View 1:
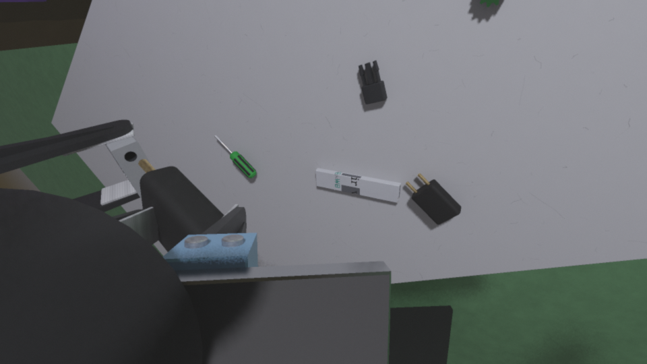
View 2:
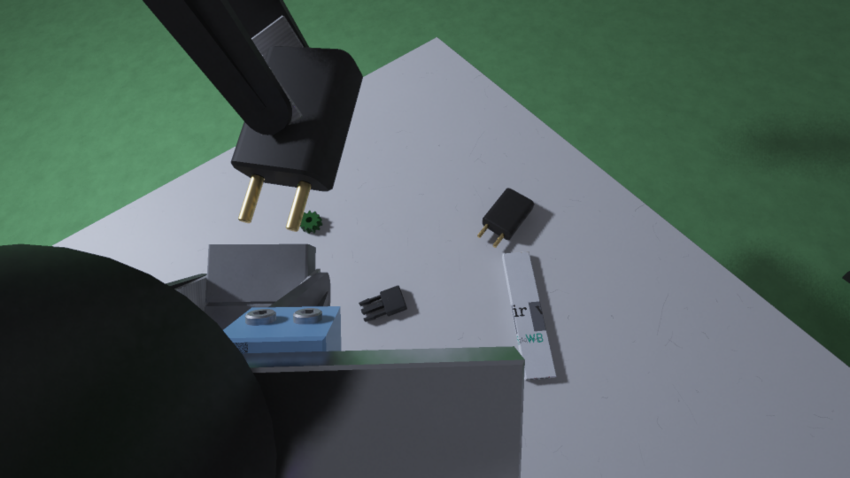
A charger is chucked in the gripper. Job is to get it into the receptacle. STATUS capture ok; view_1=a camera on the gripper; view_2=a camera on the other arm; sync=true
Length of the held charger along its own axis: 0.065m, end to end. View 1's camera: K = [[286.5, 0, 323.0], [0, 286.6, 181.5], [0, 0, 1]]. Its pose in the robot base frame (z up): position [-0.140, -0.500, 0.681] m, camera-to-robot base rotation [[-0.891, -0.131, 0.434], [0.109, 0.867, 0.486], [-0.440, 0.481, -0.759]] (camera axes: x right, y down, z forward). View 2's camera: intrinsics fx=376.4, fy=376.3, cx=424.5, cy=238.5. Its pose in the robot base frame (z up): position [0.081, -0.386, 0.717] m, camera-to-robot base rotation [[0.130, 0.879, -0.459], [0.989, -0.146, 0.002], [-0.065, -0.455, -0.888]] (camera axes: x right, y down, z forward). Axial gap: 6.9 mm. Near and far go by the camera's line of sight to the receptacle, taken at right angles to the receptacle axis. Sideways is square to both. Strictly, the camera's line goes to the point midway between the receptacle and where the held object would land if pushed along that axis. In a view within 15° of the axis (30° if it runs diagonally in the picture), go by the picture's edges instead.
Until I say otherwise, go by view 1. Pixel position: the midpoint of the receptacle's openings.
(139, 171)
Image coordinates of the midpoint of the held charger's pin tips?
(144, 177)
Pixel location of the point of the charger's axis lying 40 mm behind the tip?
(184, 222)
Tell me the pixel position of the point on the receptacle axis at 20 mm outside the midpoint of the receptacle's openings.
(151, 186)
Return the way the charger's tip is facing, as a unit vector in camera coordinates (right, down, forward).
[-0.73, -0.54, 0.42]
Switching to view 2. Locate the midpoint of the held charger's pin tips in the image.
(267, 226)
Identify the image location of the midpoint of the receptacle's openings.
(265, 246)
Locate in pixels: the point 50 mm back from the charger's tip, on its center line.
(306, 97)
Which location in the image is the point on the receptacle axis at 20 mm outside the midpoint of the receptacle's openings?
(267, 188)
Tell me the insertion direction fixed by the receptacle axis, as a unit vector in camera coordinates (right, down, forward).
[0.01, 0.99, -0.11]
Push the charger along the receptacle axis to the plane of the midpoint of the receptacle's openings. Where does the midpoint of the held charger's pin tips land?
(266, 246)
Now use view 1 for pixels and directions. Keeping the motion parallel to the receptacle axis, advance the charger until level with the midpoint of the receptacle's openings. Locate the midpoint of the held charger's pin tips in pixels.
(140, 172)
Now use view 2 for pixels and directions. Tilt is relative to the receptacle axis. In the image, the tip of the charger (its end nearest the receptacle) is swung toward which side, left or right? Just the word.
left
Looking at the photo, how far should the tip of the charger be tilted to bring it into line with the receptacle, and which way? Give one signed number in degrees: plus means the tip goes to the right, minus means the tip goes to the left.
13.5°
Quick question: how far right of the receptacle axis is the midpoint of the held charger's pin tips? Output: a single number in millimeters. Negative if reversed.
1
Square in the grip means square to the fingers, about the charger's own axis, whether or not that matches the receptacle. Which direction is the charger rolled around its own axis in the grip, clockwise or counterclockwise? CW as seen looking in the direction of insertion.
Clockwise
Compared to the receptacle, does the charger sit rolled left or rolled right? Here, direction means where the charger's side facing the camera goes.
Left
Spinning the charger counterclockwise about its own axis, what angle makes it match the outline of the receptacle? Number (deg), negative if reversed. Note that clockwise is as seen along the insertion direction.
16.5
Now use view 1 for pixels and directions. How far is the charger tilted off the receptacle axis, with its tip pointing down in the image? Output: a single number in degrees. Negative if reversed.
-12.5
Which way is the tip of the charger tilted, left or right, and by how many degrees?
Left, 5.2 degrees
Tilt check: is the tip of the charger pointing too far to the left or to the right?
left
